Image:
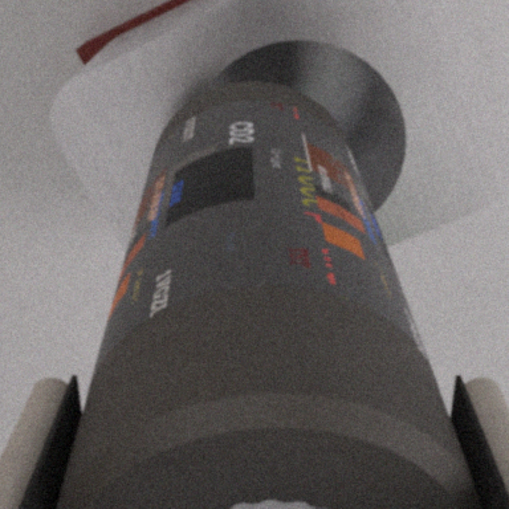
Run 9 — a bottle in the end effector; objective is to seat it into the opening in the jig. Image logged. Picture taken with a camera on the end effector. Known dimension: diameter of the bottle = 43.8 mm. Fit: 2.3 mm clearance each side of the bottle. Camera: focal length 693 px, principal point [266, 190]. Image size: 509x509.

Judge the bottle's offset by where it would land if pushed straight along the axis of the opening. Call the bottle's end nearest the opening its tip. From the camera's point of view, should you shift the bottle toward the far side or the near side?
The near side

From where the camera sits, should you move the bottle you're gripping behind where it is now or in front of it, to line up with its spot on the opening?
In front

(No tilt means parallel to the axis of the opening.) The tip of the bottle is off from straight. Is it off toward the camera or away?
toward

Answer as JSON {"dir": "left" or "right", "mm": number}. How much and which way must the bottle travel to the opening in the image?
{"dir": "right", "mm": 10.2}

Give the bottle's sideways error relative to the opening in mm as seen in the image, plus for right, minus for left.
-10.2 mm

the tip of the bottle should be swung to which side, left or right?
right

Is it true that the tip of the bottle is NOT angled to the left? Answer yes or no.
no
